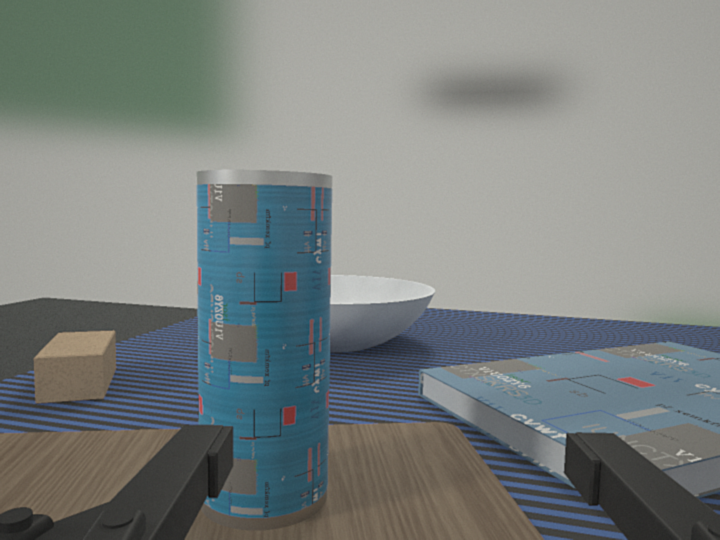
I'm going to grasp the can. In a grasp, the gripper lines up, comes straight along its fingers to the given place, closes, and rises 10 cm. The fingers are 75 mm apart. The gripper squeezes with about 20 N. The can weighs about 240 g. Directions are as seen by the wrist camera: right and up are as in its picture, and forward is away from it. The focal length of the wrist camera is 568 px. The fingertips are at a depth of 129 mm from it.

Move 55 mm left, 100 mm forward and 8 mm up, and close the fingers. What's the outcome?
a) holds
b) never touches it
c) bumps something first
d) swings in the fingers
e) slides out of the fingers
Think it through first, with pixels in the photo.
Open fingertips: [151, 348] and [337, 352]
Their height above the table: 63 mm
Way in: clear.
The fingers overlap it by 22 mm from their tips.
Width at the pads: 51 mm
Once gripped, the pads press on it about 15° from head-on.
Weight: about 240 g
Center of mass: [265, 339]
The pads can hold that.
Answer: a

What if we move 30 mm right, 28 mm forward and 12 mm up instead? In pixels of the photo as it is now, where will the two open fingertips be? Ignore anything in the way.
[364, 369] and [635, 374]

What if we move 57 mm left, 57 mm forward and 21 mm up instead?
[98, 329] and [328, 333]

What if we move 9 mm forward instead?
[242, 434] and [550, 440]

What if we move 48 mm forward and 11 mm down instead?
[267, 434] and [509, 439]
